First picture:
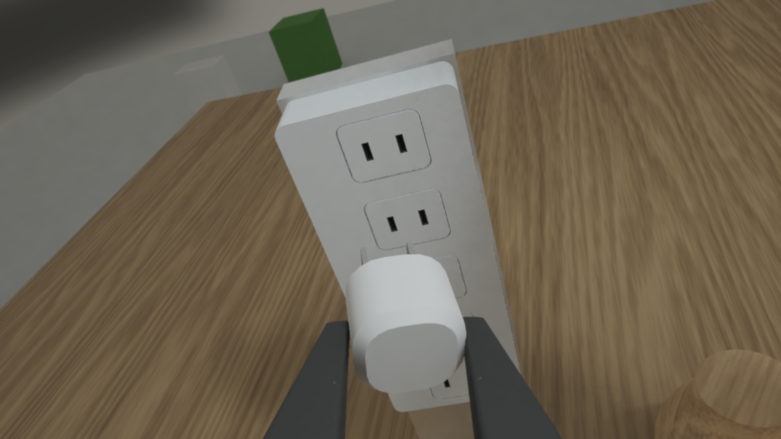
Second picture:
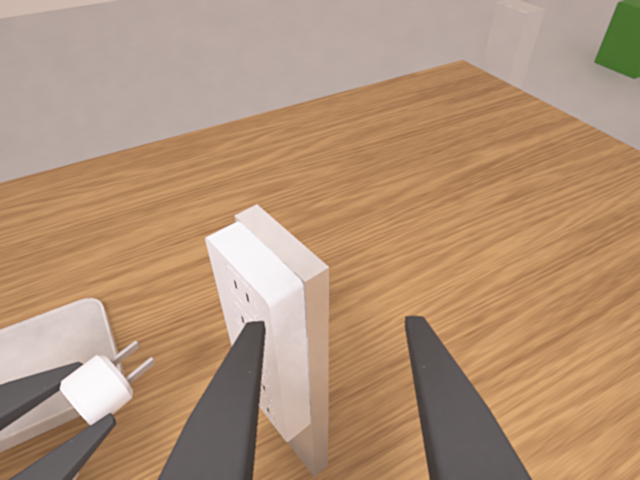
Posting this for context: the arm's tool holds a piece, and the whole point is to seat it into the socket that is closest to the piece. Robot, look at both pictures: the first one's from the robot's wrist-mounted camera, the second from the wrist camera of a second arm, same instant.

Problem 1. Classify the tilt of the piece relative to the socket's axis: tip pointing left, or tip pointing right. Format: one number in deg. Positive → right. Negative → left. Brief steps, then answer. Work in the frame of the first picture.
Tip at (386, 252)
30 mm back along its center line: (405, 331)
If it were straight, that would be at (383, 333)
The difference has a component of 21.9 px right
At about 4.3 px/mm, that's 21.9 / 4.3 = 5.1 mm
Its tail end leans asin(5.1 / 30) = 10° that way, so its tip points left
=> -10

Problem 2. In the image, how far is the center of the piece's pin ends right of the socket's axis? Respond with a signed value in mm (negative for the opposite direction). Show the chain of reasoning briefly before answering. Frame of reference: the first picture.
Tip at (386, 252), socket at (384, 147)
Gap along the axis ≈ 59.2 mm
Pushed straight in, it lands at (390, 150)
Its miss has a component of 5.8 px right
Scale that way ≈ 2.76 px/mm
Offset = 5.8 / 2.76 = 2.1 mm
=> 2.1

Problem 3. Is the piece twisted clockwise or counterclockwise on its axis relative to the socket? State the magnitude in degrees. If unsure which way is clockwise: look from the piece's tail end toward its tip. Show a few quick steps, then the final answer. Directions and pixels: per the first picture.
Across its tip, its midline runs from (360, 255) to (411, 249)
Matched to the socket, that would run from (361, 260) to (410, 244)
So it's rolled about 13° clockwise
=> clockwise, 13°

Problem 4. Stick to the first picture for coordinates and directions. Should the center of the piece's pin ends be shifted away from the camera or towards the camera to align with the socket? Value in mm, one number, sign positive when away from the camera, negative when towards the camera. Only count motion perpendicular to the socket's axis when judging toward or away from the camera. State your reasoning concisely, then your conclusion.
The first picture: tip at (386, 252), socket at (384, 147)
The second picture: tip at (145, 351), socket at (241, 291)
Let g be the gap along the axis, d the offset away from the first picture's camera, and s the offset to the right in the first picture
s ≈ 2.1 mm
In the first picture it looks 28.6 mm out along the axis: 0.47 g + 0.88 d - 0.01 s = 28.6
In the second picture it looks 57.0 mm out along the axis: 0.96 g + 0.25 d - 0.09 s = 57.0
Solving: g = 59.4 mm, d = 0.8 mm
=> -0.8
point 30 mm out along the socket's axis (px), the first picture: (381, 192)
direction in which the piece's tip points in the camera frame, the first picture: [-0.15, -0.56, 0.81]
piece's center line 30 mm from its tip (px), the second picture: (92, 394)
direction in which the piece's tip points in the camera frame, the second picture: [0.65, -0.55, 0.53]
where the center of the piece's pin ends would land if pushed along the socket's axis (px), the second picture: (243, 294)
